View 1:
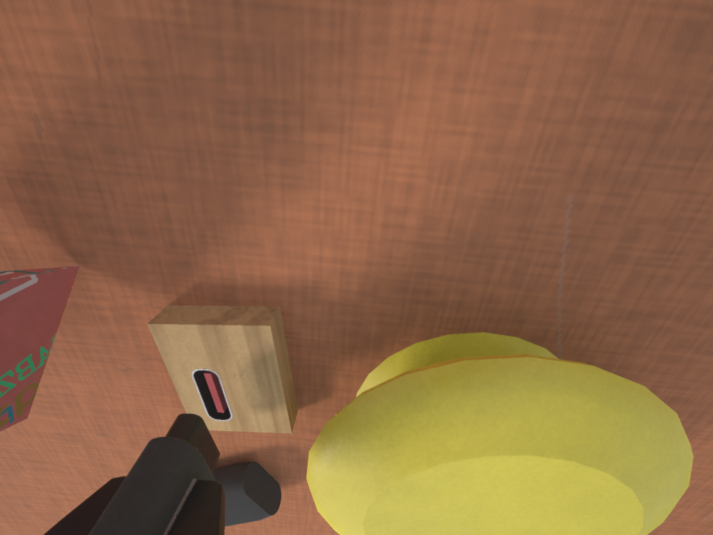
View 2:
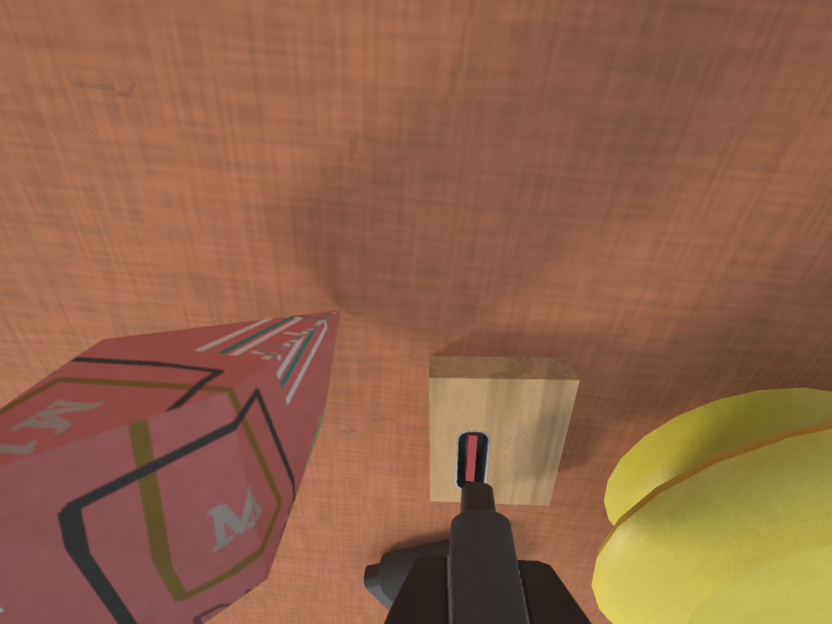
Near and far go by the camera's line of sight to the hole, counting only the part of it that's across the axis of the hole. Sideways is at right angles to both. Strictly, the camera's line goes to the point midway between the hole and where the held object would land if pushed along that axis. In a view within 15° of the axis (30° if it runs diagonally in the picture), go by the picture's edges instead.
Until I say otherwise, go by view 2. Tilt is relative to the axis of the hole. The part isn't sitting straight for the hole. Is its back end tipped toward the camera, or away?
Away
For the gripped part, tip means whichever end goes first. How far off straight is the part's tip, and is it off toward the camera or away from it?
4°, toward the camera
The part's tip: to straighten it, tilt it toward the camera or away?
Away, by 4°.
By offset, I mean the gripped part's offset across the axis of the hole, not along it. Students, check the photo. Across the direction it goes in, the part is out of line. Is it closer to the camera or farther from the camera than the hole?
Farther
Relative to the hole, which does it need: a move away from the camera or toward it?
toward
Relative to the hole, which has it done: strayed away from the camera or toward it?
away
